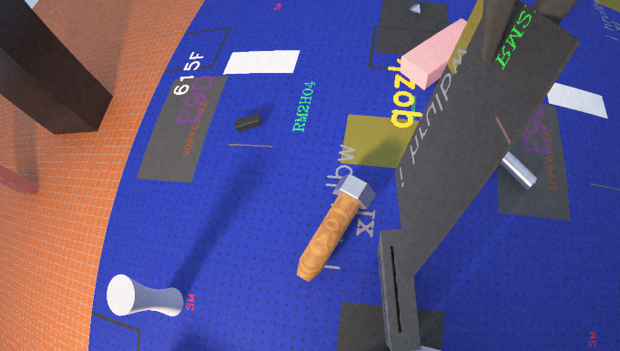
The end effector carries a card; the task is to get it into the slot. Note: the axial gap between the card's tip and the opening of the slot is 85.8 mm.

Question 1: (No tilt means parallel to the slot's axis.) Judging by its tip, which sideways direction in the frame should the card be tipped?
Right

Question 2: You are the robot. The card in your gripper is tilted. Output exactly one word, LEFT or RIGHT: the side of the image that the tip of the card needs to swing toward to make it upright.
RIGHT

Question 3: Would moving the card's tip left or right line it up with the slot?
right

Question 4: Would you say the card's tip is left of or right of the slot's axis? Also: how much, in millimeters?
3.8 mm left

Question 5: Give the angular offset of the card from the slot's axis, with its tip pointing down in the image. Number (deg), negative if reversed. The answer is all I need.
23

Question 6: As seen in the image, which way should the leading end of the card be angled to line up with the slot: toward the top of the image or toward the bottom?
top

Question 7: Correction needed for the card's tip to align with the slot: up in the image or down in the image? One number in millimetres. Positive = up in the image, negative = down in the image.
-19.6

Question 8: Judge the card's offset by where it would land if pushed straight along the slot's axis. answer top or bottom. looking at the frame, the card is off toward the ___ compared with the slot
top

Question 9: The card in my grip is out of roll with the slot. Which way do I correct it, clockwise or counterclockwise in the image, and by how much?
Counterclockwise, by 7°.

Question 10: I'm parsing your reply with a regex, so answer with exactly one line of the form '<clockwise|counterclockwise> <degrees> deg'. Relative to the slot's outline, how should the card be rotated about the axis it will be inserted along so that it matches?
counterclockwise 7 deg

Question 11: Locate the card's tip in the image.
(400, 219)

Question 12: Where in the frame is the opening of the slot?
(396, 288)

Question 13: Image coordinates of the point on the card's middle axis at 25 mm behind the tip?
(428, 172)

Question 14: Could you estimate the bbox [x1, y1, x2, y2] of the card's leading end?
[394, 174, 408, 278]

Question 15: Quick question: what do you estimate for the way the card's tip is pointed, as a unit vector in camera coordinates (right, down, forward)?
[-0.30, 0.62, 0.73]

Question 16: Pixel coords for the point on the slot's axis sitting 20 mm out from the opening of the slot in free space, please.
(398, 285)

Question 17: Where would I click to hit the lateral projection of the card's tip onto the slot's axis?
(412, 271)

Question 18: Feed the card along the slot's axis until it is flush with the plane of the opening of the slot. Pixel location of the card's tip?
(389, 257)
